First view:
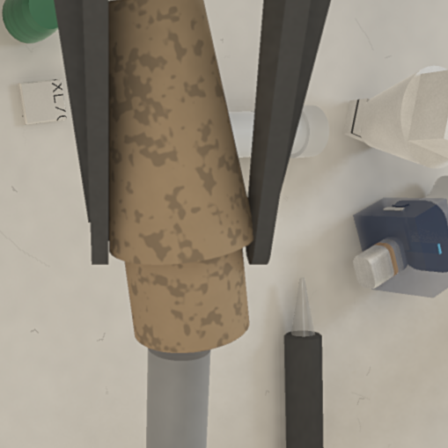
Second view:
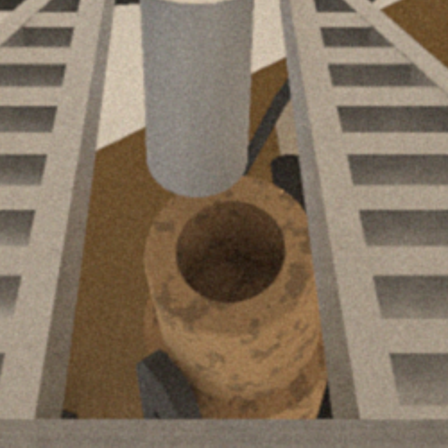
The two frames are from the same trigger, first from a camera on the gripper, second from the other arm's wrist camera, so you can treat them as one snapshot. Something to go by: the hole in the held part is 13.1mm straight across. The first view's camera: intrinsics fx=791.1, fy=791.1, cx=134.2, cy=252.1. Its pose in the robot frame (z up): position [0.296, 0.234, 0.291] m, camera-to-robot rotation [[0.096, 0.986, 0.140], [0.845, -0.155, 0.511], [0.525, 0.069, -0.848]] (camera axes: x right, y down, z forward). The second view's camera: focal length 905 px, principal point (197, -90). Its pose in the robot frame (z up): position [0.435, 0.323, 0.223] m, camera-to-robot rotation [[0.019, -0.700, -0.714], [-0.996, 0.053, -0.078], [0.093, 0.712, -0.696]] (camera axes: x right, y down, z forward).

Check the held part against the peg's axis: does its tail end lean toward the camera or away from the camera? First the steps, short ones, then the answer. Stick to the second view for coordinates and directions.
Leading end at (230, 249)
30 mm back along its center line: (247, 363)
If it were straight, that would be at (225, 383)
The difference has a component of 19.8 px away from the camera
At about 7.1 px/mm, that's 19.8 / 7.1 = 2.8 mm
Its tail end leans asin(2.8 / 30) = 5° that way, so its leading end points toward the camera
=> Away
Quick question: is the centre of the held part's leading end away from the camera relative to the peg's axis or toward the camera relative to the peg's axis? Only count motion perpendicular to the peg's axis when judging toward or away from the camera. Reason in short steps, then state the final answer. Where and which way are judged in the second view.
The second view: leading end at (230, 249), peg at (197, 155)
The first view: leading end at (191, 328), peg at (179, 347)
Let g be the gap along the axis, d the offset away from the second view's camera, and s the offset to the right in the second view
s ≈ 4.2 mm
In the second view it looks 10.7 mm out along the axis: 0.65 g - 0.76 d + 0.02 s = 10.7
In the first view it looks 3.4 mm out along the axis: 0.91 g + 0.3 d - 0.28 s = 3.4
Solving: g = 7.5 mm, d = -7.5 mm
=> Toward
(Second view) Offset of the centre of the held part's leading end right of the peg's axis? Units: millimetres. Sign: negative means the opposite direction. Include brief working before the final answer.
Leading end at (230, 249), peg at (197, 155)
Gap along the axis ≈ 7.5 mm
Pushed straight on, it lands at (231, 208)
Its miss has a component of 35.3 px right
Scale that way ≈ 8.5 px/mm
Offset = 35.3 / 8.5 = 4.2 mm
=> 4.2
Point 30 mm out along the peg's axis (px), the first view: (183, 195)
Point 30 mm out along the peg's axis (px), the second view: (197, 300)
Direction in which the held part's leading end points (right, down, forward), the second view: [-0.10, -0.77, -0.63]
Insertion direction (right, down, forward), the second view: [0.00, -0.83, -0.56]
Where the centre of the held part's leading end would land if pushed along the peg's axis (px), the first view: (190, 366)
